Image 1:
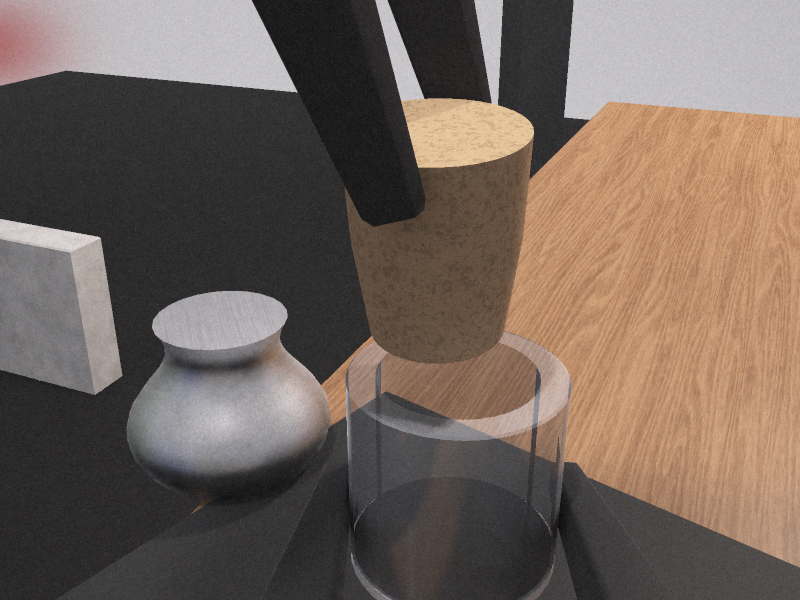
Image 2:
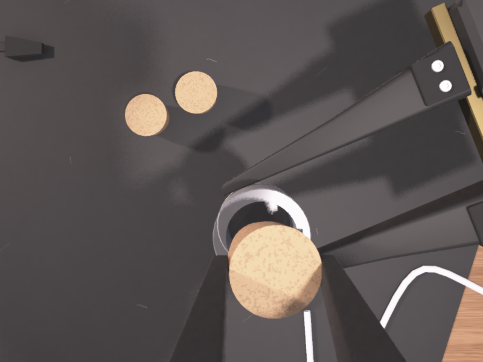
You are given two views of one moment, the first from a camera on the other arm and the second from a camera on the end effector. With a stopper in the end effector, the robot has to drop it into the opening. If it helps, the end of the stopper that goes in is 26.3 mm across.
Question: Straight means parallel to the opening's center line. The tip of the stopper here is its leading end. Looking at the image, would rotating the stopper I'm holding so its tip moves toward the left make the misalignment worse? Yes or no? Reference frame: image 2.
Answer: Yes
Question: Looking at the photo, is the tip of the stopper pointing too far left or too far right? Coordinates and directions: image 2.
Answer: It's pointing too far left.
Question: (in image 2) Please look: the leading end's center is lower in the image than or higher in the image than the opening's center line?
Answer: lower
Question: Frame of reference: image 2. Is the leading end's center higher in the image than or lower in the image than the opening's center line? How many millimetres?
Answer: lower, 4.1 mm
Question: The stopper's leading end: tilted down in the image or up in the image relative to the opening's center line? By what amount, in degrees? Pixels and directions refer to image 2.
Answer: down, 1°
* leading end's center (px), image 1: (437, 324)
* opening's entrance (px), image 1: (457, 374)
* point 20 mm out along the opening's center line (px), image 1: (461, 261)
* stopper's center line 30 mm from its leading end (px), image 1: (435, 150)
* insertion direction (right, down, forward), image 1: [0.00, 0.90, 0.43]
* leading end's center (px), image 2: (260, 252)
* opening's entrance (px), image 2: (261, 237)
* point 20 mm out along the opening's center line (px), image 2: (264, 247)
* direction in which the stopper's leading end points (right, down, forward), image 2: [-0.11, -0.04, 0.99]
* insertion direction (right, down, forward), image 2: [0.00, -0.05, 1.00]
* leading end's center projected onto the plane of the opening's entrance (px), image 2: (259, 248)
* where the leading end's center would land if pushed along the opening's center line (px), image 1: (436, 366)
